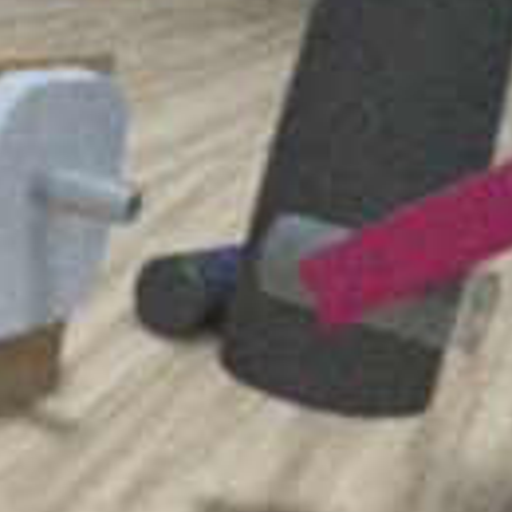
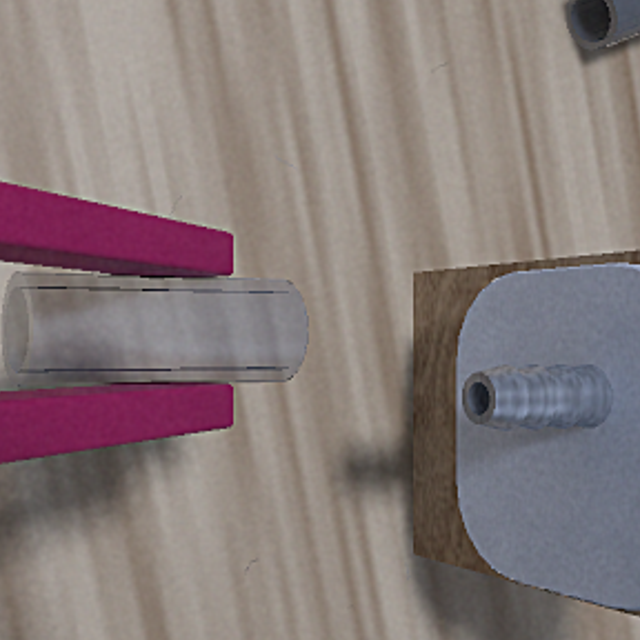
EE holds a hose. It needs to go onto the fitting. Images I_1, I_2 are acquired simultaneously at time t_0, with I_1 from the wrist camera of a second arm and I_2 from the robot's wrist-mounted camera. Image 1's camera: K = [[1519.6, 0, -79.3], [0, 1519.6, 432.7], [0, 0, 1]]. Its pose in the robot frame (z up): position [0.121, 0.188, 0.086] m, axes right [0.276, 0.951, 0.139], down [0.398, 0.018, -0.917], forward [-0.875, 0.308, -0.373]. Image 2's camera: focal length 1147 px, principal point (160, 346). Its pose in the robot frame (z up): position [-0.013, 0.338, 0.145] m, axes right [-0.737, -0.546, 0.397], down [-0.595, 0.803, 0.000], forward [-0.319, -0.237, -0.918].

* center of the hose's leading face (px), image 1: (275, 252)
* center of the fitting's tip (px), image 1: (133, 207)
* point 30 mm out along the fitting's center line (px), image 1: (314, 260)
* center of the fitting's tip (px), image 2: (478, 398)
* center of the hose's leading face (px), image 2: (283, 330)
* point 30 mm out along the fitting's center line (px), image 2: (253, 403)
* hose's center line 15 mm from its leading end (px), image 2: (154, 329)
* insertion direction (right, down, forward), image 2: [0.92, 0.00, 0.40]
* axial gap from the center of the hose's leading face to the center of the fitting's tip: 27.2 mm
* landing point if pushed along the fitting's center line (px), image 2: (486, 331)
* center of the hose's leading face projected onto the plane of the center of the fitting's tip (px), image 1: (109, 203)
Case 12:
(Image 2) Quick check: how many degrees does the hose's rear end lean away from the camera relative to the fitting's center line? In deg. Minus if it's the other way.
0.0
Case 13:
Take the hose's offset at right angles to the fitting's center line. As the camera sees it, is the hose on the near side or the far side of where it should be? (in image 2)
the near side
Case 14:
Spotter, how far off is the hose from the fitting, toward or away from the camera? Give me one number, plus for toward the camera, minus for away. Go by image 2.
+1.6 mm
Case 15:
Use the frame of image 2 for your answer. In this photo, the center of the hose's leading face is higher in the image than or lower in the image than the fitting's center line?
higher
